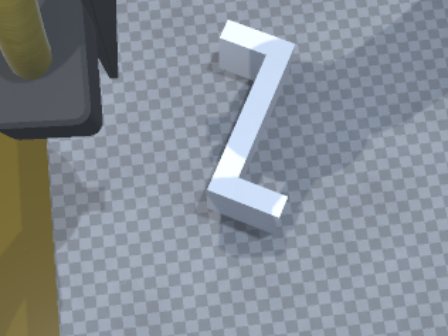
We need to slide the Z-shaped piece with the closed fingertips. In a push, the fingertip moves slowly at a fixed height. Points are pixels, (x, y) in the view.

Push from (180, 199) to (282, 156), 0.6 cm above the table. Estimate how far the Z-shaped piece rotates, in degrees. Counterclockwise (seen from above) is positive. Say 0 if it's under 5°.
34
